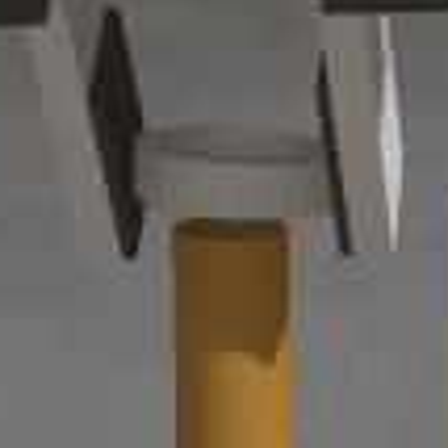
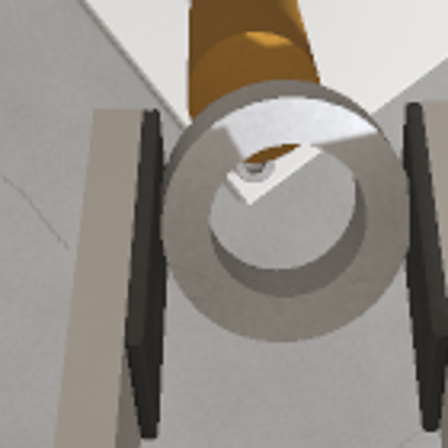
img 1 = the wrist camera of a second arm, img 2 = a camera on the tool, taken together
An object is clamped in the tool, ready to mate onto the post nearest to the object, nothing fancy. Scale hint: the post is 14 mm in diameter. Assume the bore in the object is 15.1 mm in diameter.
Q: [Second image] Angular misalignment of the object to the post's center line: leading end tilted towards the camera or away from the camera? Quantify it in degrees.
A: Away, 1°

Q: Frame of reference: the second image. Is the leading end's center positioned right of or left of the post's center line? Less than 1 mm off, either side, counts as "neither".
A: Right

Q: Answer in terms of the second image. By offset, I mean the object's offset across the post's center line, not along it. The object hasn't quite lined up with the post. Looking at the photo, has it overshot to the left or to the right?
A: It has overshot to the right.

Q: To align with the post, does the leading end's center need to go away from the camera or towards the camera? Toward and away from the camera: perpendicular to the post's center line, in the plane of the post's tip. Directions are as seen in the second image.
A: Towards

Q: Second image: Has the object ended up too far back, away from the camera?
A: Yes
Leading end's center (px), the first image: (236, 198)
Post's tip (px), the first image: (229, 227)
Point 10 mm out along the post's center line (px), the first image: (228, 145)
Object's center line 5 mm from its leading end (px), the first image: (238, 156)
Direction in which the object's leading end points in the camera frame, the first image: [-0.06, 0.94, 0.33]
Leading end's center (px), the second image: (281, 196)
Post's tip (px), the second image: (254, 98)
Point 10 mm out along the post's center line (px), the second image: (259, 131)
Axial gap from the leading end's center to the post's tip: 5.4 mm
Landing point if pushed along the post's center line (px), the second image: (277, 175)
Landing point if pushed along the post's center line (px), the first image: (236, 244)
